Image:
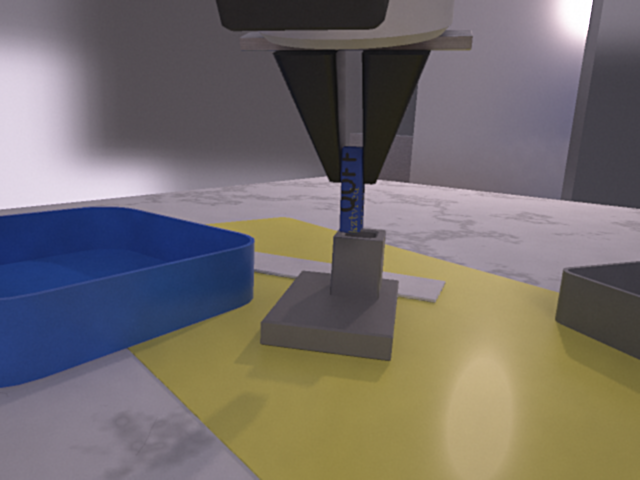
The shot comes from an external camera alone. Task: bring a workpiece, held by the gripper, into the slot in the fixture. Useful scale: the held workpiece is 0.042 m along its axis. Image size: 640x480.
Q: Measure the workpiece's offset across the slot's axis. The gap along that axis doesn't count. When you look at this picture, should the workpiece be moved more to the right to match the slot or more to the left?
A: right

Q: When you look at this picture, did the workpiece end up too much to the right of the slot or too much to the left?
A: left

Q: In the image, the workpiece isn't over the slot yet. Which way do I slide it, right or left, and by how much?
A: Right, 5.0 mm

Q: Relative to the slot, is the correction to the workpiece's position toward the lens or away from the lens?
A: Away from the lens

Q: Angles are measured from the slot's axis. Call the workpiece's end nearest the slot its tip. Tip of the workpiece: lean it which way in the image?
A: Left

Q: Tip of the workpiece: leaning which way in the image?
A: Right
